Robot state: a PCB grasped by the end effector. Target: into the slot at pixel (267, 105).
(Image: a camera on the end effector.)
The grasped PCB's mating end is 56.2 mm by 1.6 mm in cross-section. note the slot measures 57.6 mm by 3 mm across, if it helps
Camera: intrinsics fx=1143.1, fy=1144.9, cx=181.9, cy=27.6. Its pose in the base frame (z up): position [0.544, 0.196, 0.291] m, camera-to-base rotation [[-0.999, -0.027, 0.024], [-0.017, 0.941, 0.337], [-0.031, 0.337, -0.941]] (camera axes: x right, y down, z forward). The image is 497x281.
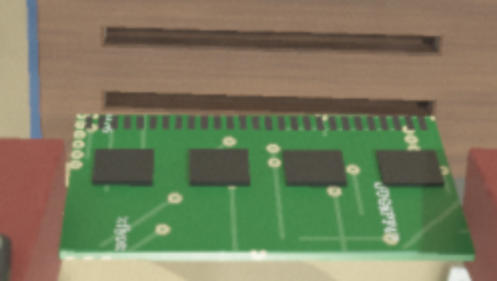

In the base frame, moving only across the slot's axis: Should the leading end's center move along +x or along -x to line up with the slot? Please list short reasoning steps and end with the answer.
Move right ≈ 2.3 mm, along [-0.99, -0.12, 0.00]
Move to the far side ≈ 6.2 mm, along [-0.12, 0.99, 0.00]
x: 2.3 × -0.99 + 6.2 × -0.12 = -3.0 mm
Answer: -x

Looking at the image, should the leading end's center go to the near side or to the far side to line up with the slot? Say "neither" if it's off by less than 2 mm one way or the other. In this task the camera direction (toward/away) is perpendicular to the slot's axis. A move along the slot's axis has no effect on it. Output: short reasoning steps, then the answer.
Leading end at (255, 118), slot at (267, 105)
Gap along the axis ≈ 18.9 mm
Pushed straight in, it lands at (252, 73)
Its miss has a component of 32.6 px to the near side
Scale that way ≈ 5.31 px/mm
Offset = 32.6 / 5.31 = 6.1 mm
Answer: far side

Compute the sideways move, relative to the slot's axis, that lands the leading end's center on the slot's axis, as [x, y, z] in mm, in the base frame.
[-3.0, 5.8, 0.0]

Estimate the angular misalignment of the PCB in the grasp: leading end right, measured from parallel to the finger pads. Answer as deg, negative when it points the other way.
-2

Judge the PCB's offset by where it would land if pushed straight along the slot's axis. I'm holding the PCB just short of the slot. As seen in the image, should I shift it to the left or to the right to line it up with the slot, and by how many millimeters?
To the right, 2.3 mm

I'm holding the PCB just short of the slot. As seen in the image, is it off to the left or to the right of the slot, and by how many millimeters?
To the left, 2.3 mm

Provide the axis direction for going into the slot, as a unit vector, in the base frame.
[0.00, 0.00, -1.00]

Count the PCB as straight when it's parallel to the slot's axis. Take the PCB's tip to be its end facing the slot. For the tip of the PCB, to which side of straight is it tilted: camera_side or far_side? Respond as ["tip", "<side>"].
["tip", "camera_side"]

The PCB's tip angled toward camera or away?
toward

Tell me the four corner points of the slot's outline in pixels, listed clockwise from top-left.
(103, 92), (433, 101), (432, 117), (103, 108)

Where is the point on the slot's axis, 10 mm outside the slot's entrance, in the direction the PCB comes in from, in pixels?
(270, 129)

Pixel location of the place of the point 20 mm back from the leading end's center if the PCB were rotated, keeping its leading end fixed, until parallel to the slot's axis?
(259, 176)

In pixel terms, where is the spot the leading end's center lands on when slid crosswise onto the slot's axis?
(272, 152)

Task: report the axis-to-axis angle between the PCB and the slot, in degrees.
12
